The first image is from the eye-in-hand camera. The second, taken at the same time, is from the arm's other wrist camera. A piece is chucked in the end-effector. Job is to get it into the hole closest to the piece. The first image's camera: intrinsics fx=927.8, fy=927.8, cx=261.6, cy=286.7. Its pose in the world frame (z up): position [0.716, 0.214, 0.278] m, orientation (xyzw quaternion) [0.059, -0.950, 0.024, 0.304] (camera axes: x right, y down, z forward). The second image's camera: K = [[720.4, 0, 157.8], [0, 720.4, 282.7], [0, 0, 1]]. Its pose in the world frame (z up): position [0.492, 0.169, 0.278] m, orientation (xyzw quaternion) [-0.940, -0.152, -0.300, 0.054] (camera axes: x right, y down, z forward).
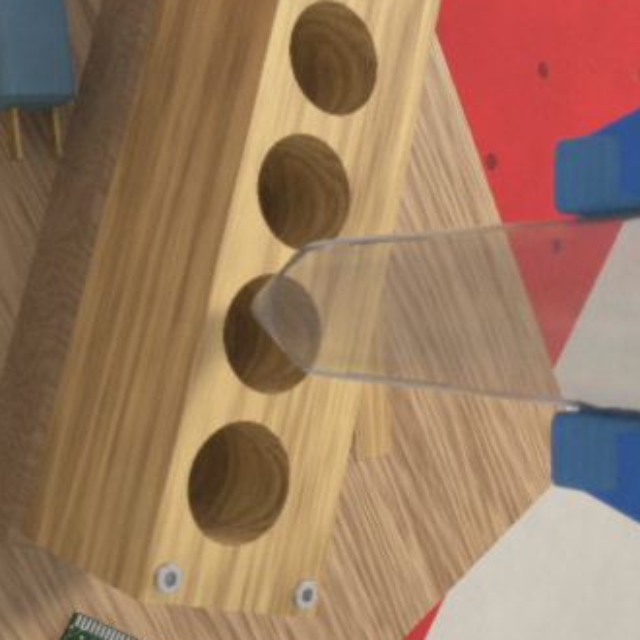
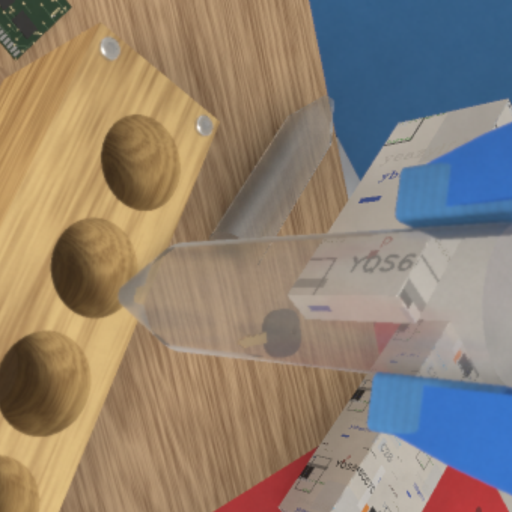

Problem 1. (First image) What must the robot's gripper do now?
Tilt the piece's back end 4° farther from the camera, pivoting on its tip. Move the piece 6.0 mm down in the image and 7.9 mm farther from the camera. Then guide it straight in.
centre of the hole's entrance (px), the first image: (273, 333)
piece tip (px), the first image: (264, 307)
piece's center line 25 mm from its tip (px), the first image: (331, 308)
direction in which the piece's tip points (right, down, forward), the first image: [-0.53, 0.01, 0.85]
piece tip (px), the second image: (128, 295)
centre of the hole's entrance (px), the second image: (96, 268)
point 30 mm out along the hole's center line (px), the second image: (158, 264)
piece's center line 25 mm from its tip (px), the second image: (187, 297)
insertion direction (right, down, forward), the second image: [-0.58, 0.01, 0.81]
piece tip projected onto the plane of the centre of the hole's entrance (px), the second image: (114, 295)
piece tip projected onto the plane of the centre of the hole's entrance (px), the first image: (246, 306)
